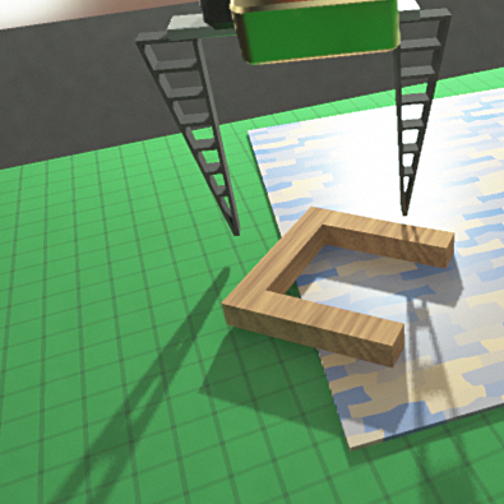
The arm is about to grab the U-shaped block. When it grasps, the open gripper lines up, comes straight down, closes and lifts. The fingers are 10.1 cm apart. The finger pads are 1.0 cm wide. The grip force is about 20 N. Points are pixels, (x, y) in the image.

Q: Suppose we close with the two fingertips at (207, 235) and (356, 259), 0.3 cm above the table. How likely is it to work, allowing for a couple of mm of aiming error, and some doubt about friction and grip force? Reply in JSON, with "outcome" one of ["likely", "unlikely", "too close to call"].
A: {"outcome": "likely"}
